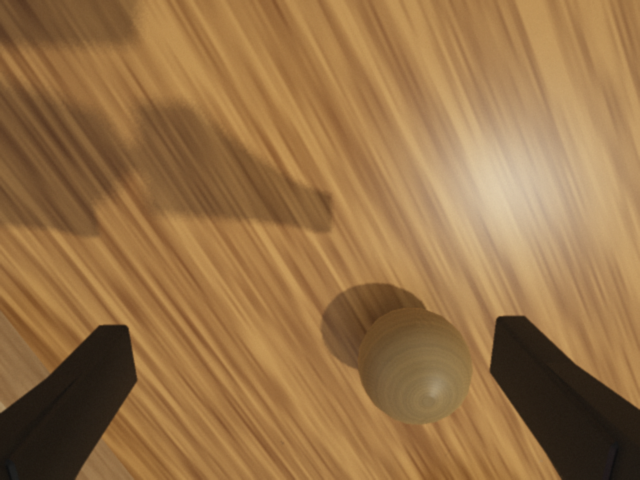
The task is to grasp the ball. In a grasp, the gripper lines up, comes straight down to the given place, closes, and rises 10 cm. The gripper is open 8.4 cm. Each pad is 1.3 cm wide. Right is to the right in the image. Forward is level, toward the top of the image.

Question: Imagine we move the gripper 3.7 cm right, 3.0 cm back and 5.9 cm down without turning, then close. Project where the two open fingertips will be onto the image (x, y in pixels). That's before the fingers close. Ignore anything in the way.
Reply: (301, 334) and (511, 329)

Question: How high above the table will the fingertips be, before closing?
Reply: 1.8 cm

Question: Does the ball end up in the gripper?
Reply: Yes

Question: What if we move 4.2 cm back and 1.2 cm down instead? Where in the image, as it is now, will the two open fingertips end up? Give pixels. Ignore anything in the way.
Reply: (172, 454) and (457, 446)

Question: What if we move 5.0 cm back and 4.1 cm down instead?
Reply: (198, 410) and (427, 404)
